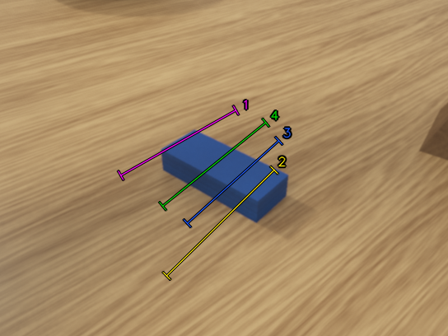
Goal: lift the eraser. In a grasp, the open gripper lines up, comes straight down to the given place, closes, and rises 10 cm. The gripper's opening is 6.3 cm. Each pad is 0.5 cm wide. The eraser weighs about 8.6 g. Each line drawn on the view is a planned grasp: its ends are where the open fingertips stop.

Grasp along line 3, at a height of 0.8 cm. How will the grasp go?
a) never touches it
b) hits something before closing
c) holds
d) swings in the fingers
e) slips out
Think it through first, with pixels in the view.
Open fingertips: (187, 223) and (278, 140)
Way in: clear.
The fingers overlap it by 0.3 cm from their tips.
Width at the pads: 2.0 cm
Once gripped, the pads press on it about 5° from head-on.
Weight: about 8.6 g
Center of mass: (222, 172), 0.8 cm horizontally from the middle of where it's gripped
The pads can hold that.
Answer: c
